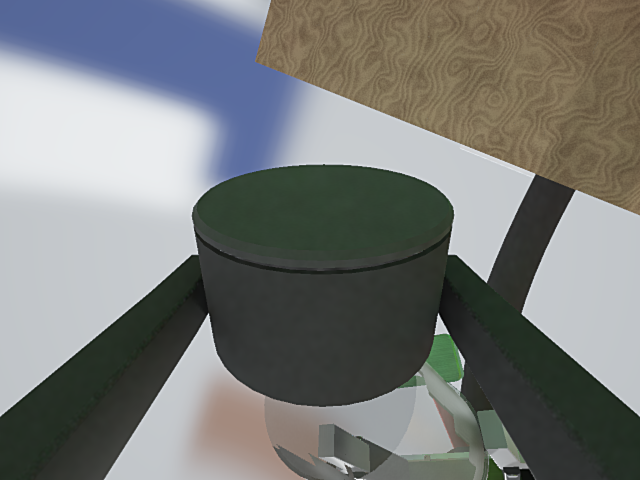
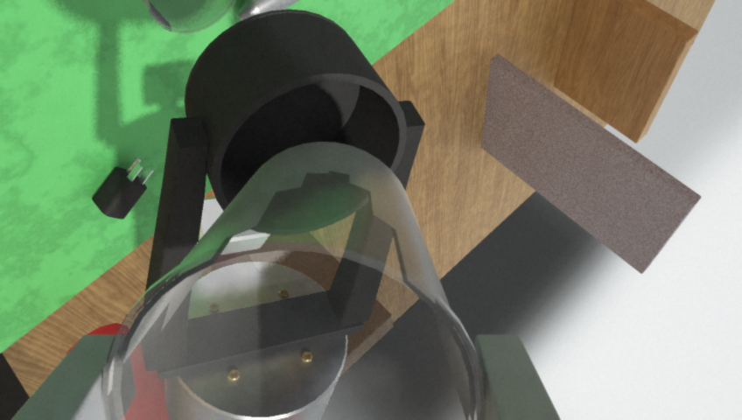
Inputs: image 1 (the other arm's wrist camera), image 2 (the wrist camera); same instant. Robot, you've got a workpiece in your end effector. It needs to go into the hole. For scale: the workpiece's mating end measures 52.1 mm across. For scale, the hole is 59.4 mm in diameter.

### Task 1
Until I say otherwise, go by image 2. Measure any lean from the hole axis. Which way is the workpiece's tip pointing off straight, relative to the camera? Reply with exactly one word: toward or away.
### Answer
away

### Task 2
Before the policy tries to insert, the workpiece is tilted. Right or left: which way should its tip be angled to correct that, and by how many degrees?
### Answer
Left, 13 degrees

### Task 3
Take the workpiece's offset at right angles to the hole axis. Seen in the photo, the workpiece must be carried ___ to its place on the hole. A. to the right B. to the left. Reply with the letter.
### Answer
A

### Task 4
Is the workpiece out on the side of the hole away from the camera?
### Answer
Yes

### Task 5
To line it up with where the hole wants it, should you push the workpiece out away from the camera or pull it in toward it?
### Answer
Pull in

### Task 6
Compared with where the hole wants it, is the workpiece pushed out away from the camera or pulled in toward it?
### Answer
Pushed out
